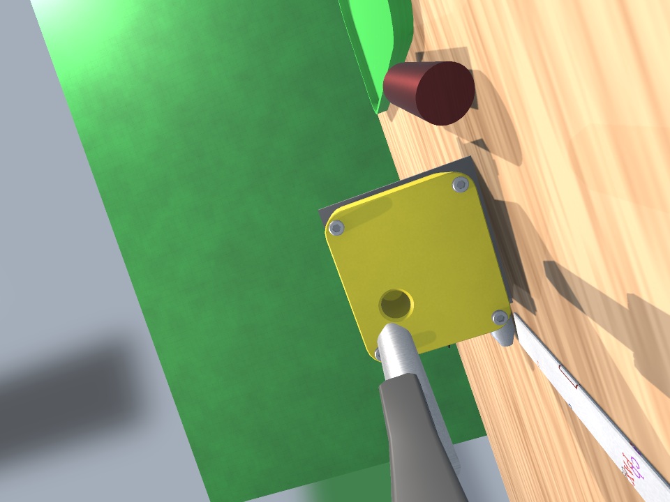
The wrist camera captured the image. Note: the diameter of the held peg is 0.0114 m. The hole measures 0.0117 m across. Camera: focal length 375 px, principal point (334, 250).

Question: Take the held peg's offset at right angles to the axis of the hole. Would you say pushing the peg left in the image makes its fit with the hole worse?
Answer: Yes
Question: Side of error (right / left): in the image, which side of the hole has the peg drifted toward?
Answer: Left
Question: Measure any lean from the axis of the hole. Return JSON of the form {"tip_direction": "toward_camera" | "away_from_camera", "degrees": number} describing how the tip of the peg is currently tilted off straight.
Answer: {"tip_direction": "toward_camera", "degrees": 9}
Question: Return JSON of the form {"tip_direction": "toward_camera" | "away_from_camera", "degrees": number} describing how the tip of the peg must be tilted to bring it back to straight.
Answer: {"tip_direction": "away_from_camera", "degrees": 9}
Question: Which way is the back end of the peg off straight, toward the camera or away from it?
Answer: Away from the camera, by 9°.
